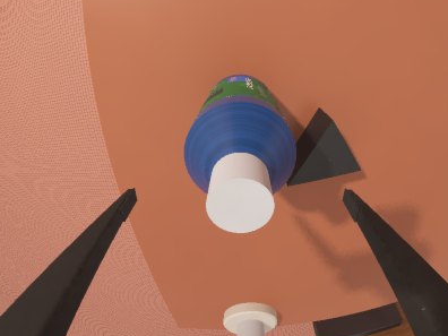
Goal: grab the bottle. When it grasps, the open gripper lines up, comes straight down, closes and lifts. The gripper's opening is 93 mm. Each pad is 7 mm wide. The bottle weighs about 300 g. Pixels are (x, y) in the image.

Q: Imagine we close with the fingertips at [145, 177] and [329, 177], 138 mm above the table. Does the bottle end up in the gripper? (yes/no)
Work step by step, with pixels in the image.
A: Way in: clear.
The fingers overlap it by 23 mm from their tips.
Width at the pads: 27 mm
Once gripped, the pads press on it head-on.
Weight: about 300 g
Center of mass: [240, 130], 0 mm horizontally from the middle of where it's gripped
The pads can hold that.
Answer: yes
